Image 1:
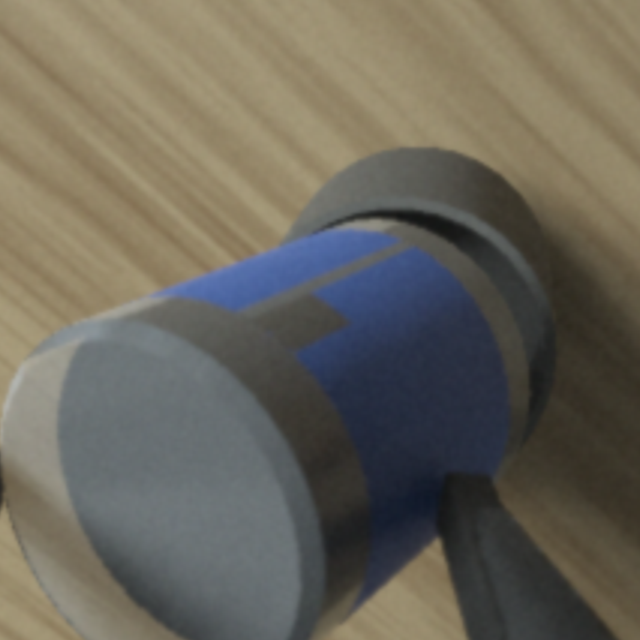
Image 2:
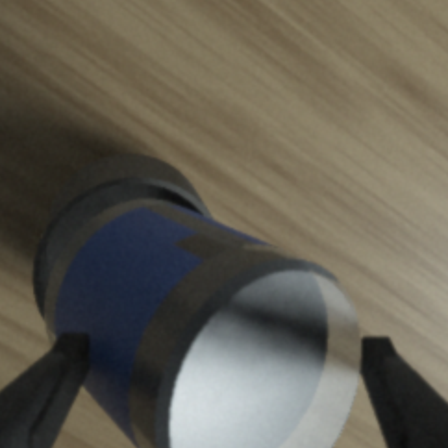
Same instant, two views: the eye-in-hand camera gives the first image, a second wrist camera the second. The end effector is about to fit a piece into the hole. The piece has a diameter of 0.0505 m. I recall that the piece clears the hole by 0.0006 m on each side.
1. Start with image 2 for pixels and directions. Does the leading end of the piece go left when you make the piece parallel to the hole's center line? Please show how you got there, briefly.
Leading end at (133, 288)
50 mm back along its center line: (233, 358)
If it were straight, that would be at (144, 375)
The difference has a component of 91.3 px right
At about 4.86 px/mm, that's 91.3 / 4.86 = 18.8 mm
Its back end leans asin(18.8 / 50) = 22° that way, so its leading end points left
Answer: no
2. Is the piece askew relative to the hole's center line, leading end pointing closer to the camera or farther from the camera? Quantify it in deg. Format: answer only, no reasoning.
3 degrees closer
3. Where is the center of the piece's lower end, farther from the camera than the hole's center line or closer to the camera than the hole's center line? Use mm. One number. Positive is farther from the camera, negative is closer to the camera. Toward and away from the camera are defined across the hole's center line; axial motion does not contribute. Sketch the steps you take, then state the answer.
Image 2: leading end at (133, 288), hole at (132, 271)
Image 1: leading end at (389, 377), hole at (393, 362)
Let g be the gap along the axis, d the offset away from image 2's camera, and s the offset to the right in image 2
s ≈ -0.3 mm
In image 2 it looks 4.6 mm out along the axis: 0.32 g + 0.95 d = 4.6
In image 1 it looks 2.4 mm out along the axis: 0.35 g - 0.9 d + 0.25 s = 2.4
Solving: g = 10.5 mm, d = 1.3 mm
Answer: 1.3
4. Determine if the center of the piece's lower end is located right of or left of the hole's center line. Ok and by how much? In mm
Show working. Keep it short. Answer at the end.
Leading end at (133, 288), hole at (132, 271)
Gap along the axis ≈ 10.4 mm
Pushed straight in, it lands at (132, 276)
Its miss has a component of 1.1 px left
Scale that way ≈ 3.56 px/mm
Offset = 1.1 / 3.56 = 0.3 mm
Answer: 0.3 mm left
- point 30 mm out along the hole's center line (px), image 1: (374, 432)
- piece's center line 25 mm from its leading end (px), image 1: (310, 425)
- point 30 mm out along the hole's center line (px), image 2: (137, 311)
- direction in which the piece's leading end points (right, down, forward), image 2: [-0.59, -0.05, 0.80]
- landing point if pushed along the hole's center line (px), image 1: (395, 355)
